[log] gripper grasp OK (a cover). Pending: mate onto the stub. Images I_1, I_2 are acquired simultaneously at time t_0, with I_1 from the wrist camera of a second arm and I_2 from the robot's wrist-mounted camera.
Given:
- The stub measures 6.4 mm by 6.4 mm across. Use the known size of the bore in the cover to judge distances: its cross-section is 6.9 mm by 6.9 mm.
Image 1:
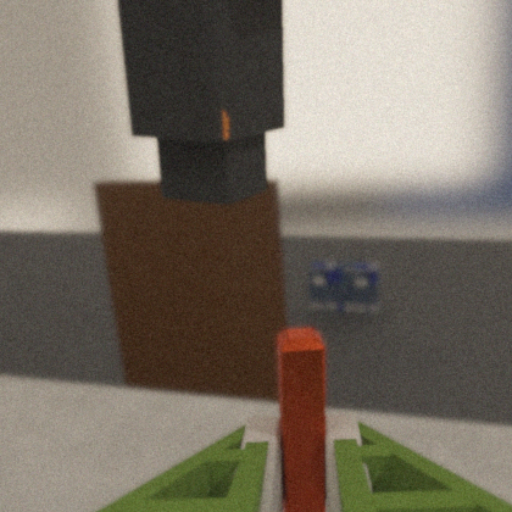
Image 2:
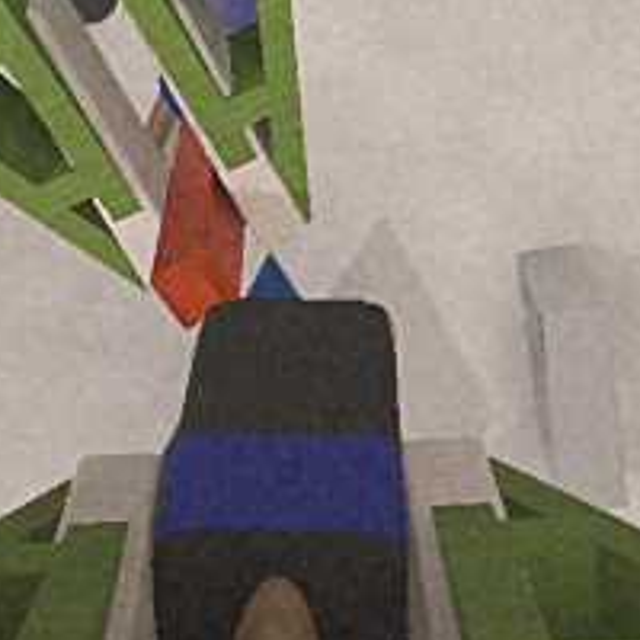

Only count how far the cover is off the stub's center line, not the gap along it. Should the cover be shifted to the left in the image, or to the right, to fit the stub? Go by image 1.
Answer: It should be shifted to the right.
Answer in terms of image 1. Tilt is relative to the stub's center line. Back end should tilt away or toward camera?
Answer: away
